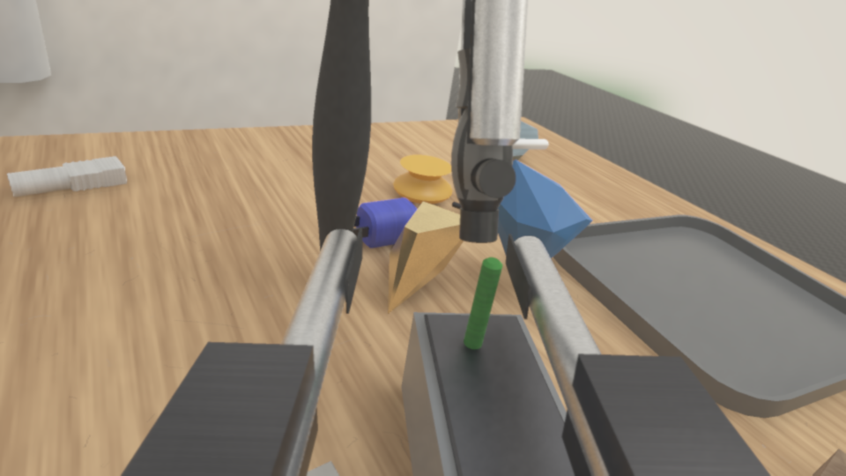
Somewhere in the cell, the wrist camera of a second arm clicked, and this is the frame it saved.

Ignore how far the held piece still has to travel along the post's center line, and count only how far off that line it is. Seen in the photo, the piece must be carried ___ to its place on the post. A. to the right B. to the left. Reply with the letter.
A
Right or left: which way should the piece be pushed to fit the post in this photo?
It should be pushed to the right.
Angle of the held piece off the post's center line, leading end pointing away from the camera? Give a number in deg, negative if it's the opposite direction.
-17
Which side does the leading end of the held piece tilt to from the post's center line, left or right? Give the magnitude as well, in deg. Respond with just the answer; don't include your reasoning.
right, 10°
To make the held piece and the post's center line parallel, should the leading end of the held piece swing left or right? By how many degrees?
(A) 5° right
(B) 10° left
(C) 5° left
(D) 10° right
B
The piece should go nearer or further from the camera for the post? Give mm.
Further, 7.1 mm.
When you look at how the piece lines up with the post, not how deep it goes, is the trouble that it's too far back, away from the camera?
No
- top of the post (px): x=493, y=260
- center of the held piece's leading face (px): x=478, y=239
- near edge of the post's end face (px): x=492, y=264
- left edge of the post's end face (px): x=486, y=259
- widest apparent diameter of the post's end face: 14 px
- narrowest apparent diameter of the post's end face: 7 px
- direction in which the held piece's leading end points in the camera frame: [-0.02, 0.98, 0.21]
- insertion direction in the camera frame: [-0.14, 0.85, 0.50]
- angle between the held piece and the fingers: 0°
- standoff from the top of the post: 10.1 mm
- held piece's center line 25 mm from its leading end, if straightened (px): x=496, y=158
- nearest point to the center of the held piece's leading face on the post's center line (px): x=500, y=232
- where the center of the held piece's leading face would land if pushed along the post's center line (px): x=471, y=268
